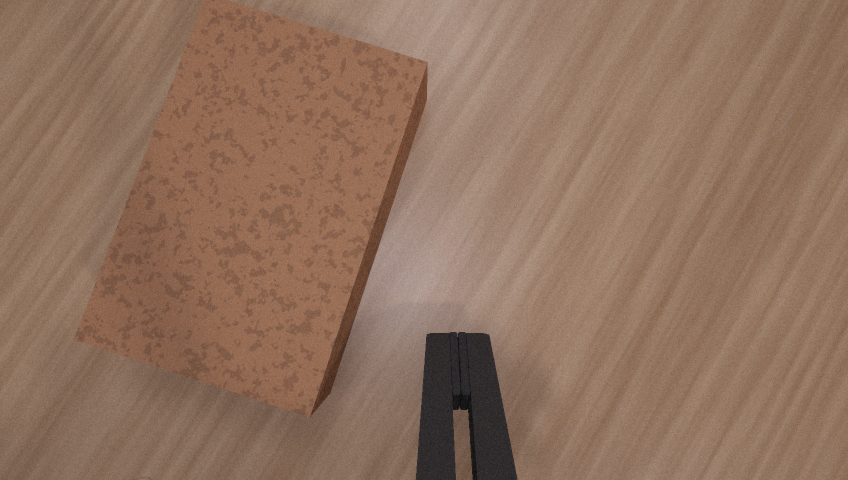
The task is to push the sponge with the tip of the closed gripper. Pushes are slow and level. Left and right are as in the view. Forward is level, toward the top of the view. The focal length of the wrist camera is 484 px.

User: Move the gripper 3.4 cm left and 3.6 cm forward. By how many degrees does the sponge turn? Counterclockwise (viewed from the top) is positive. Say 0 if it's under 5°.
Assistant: 10
